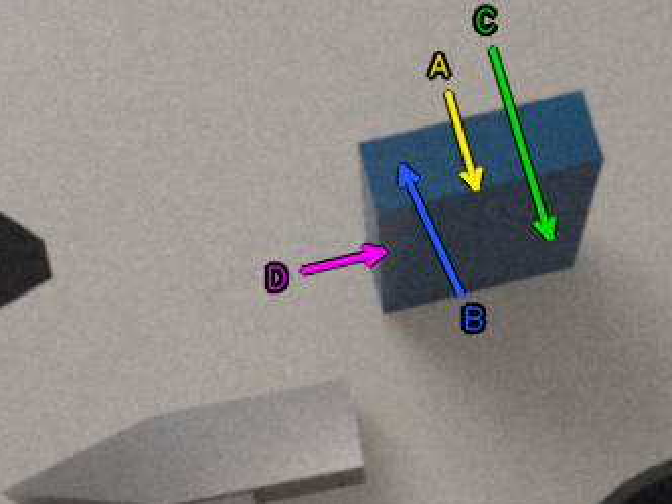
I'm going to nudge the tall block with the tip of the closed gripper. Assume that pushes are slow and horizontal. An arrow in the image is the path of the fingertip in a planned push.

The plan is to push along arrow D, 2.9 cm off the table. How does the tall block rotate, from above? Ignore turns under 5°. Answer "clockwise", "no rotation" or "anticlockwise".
no rotation
